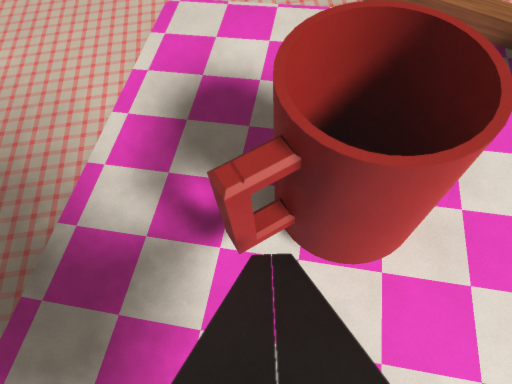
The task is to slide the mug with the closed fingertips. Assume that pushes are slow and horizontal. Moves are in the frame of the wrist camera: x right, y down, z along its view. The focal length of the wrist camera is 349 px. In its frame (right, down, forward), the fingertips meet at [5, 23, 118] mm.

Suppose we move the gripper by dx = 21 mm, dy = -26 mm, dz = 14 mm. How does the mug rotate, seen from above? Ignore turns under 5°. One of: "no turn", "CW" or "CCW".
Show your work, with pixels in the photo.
The push goes from [271, 259] to [324, 182].
In the photo, it goes mostly up.
The center of mass is at [346, 163]. Projected to the push's height, it's at [351, 147].
The push's line passes through the center of mass.
Pushing up, through the center of mass, slides it with almost no turn.
Answer: no turn
